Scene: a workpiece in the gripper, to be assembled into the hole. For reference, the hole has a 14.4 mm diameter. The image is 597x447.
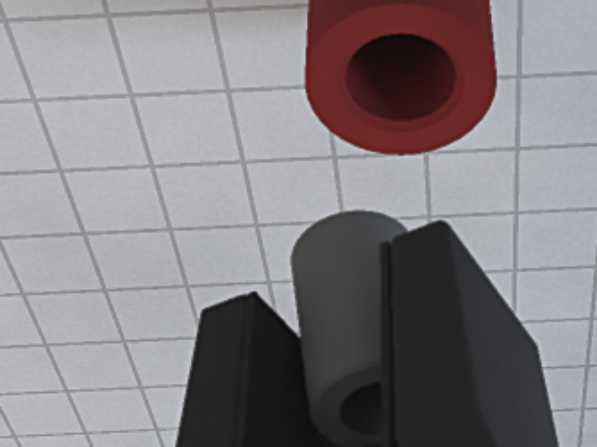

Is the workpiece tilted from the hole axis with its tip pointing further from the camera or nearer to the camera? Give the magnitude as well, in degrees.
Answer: further, 4°
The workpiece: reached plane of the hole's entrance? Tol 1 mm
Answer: no
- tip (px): [353, 257]
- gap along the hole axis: 30.5 mm
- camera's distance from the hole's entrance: 16.3 cm
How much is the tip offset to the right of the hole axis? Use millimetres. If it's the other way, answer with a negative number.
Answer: -5.9
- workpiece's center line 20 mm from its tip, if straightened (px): [351, 401]
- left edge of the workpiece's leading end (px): [290, 263]
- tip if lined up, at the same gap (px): [405, 260]
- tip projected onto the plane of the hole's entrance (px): [355, 80]
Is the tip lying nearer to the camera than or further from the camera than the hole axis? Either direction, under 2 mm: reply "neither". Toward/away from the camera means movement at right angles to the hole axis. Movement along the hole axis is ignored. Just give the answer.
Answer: neither
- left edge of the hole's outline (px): [345, 83]
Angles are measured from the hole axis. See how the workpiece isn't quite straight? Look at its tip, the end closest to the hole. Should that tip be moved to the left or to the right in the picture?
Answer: Right
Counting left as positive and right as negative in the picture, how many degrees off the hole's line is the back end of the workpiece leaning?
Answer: -8°
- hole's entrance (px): [401, 84]
